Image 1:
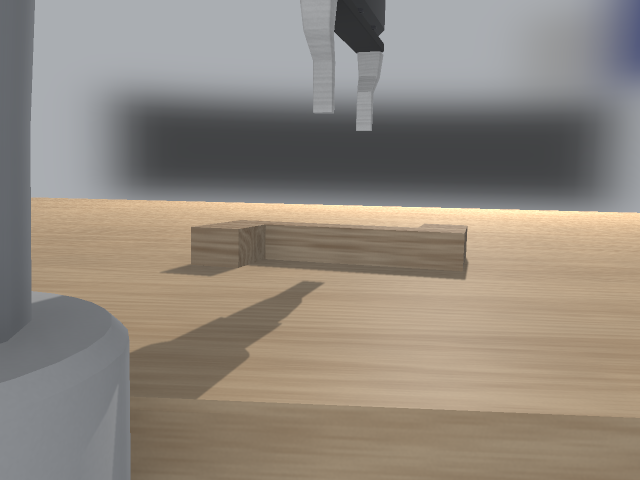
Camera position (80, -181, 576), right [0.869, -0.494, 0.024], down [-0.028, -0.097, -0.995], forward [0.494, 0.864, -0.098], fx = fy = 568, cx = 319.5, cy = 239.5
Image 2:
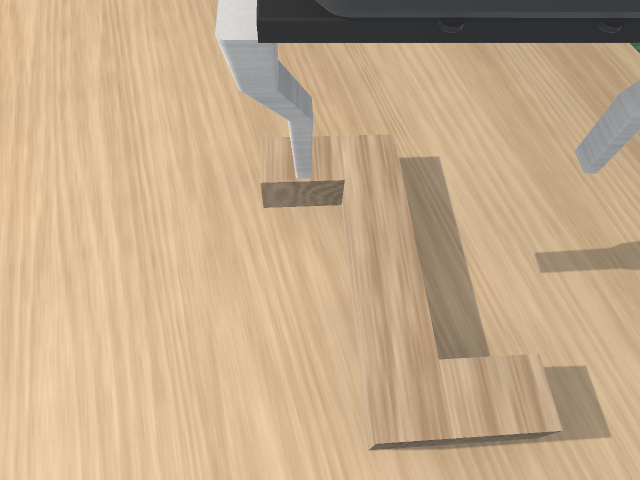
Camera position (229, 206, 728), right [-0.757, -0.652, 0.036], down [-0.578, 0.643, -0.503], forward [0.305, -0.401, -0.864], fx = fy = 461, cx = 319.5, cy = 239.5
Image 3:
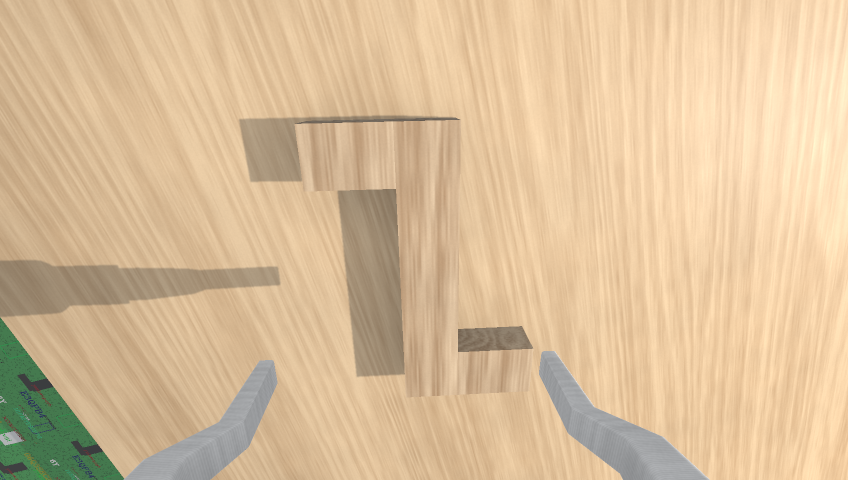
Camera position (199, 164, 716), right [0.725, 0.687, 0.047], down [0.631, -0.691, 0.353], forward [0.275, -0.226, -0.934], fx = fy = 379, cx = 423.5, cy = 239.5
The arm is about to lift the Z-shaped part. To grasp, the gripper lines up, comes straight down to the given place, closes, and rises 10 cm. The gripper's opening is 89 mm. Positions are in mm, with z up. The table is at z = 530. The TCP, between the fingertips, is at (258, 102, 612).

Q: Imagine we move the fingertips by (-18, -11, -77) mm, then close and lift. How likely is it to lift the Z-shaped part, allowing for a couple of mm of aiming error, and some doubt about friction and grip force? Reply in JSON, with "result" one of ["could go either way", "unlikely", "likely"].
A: {"result": "could go either way"}
